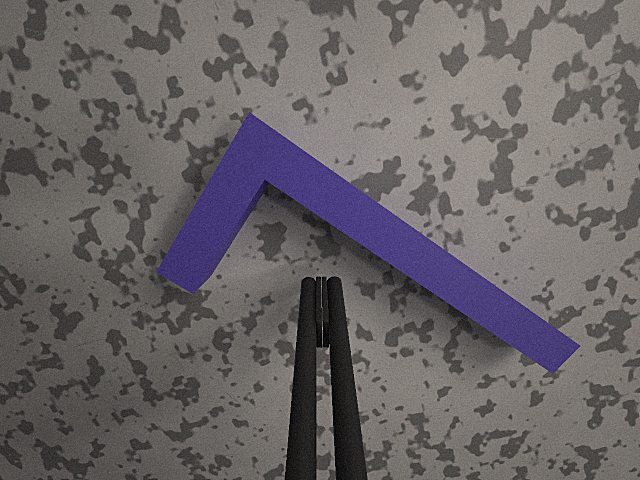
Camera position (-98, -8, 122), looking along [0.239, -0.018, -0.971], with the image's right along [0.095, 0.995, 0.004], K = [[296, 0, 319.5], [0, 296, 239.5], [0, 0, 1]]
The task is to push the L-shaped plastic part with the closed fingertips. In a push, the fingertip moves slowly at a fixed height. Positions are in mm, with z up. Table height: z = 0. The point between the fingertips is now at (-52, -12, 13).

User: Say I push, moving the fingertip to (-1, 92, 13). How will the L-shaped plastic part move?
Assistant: It slides along with almost no turn.
